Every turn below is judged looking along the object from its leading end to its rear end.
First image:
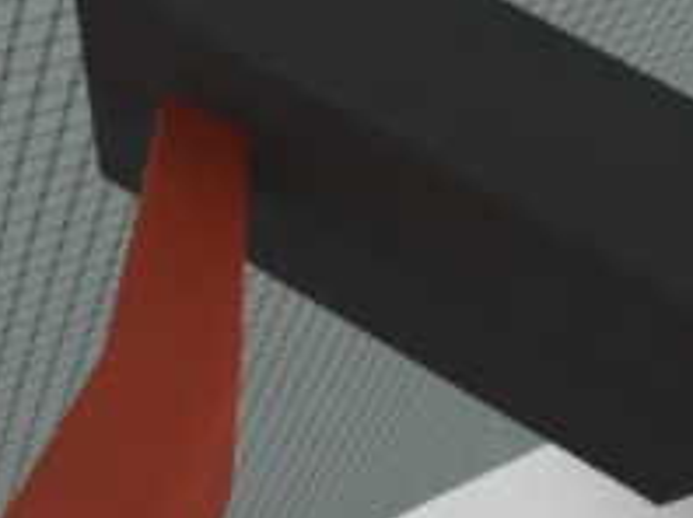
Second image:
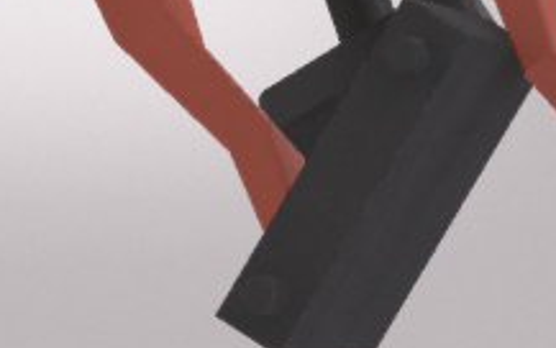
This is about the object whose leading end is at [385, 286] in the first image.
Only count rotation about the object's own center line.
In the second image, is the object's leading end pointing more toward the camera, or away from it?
toward
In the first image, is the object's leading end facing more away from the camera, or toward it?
away
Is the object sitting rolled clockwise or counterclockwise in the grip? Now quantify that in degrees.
26.6 deg counterclockwise
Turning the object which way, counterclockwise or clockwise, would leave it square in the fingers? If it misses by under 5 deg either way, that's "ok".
clockwise
